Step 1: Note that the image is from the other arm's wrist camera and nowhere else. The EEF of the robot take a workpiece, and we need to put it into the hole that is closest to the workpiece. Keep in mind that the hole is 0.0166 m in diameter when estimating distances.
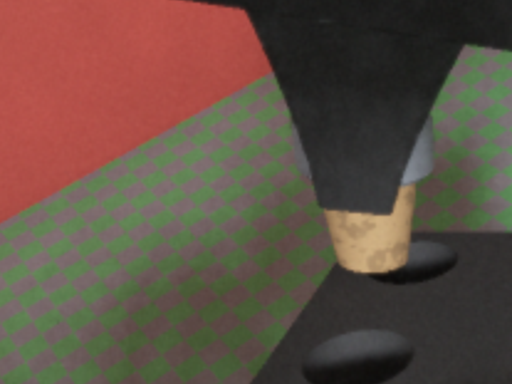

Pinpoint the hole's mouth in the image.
[411, 262]
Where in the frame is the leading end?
[372, 257]
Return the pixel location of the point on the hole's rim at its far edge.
[407, 243]
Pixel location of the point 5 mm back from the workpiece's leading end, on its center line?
[370, 231]
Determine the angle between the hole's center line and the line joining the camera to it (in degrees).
65
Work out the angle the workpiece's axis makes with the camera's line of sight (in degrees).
66
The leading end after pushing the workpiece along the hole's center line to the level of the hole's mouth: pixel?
[374, 265]
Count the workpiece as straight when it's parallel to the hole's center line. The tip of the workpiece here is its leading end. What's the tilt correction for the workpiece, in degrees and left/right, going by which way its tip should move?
8° right
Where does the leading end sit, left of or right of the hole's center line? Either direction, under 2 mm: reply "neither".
Left
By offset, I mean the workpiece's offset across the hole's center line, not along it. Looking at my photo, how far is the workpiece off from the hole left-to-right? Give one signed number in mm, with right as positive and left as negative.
-6.6 mm
